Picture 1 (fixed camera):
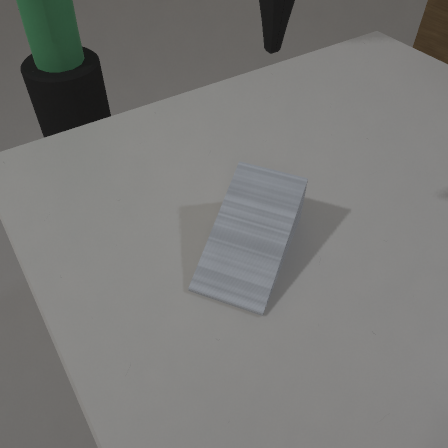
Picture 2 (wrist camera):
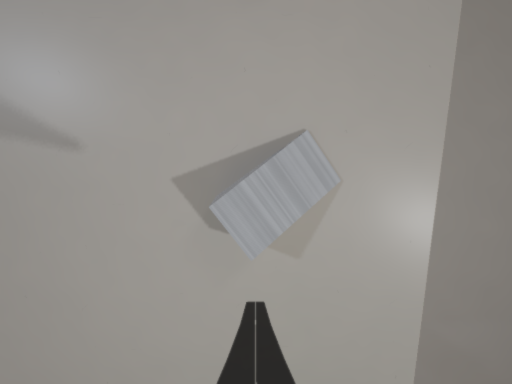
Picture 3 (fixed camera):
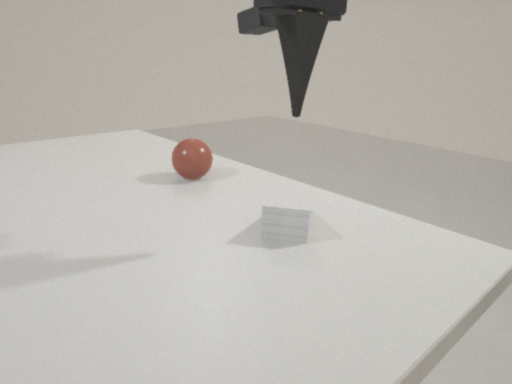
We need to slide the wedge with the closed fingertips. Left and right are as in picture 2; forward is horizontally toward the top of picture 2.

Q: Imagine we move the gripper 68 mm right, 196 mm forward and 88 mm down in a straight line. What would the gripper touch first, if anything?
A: Nothing
